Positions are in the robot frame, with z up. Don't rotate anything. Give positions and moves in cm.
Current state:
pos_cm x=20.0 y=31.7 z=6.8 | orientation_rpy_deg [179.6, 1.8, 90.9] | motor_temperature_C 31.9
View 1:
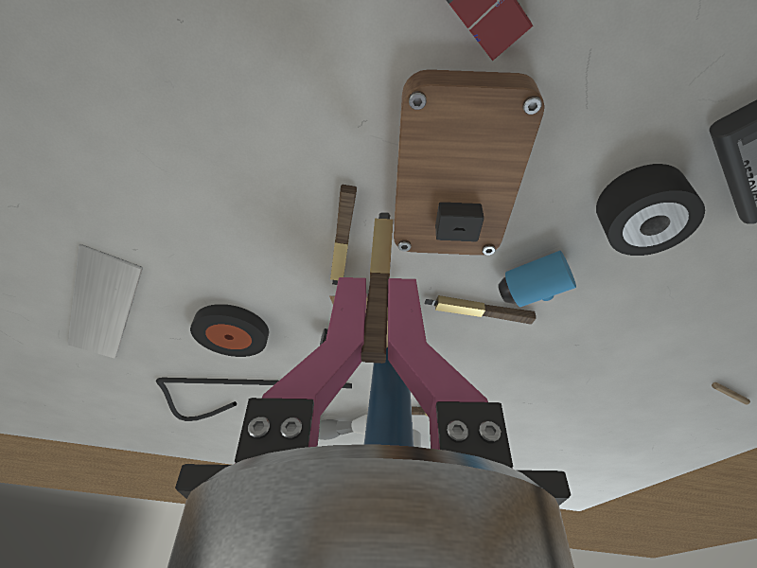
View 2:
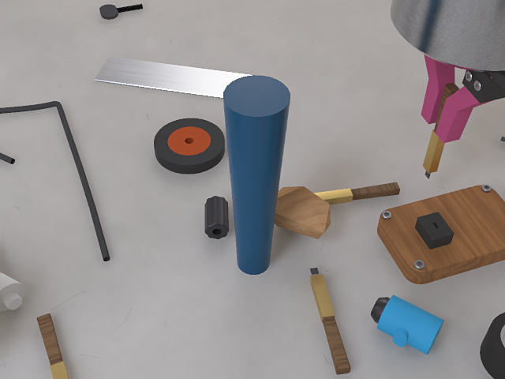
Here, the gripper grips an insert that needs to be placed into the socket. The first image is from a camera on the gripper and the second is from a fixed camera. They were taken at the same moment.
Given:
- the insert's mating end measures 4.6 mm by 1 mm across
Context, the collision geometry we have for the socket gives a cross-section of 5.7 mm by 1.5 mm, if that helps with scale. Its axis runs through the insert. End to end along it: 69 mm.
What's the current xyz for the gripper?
x=20.0 y=31.7 z=6.8

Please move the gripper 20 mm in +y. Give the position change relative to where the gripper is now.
x=0.0 y=2.0 z=0.0

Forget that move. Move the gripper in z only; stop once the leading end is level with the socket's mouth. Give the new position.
x=20.0 y=31.7 z=6.2
